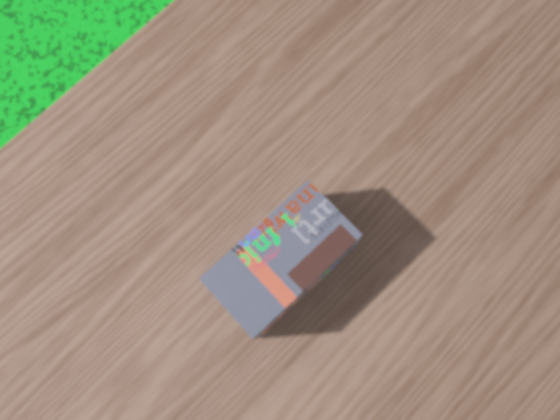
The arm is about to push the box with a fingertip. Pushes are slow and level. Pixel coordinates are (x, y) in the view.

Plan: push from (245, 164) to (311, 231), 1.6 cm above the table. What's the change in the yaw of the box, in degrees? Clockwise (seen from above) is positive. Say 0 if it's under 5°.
34
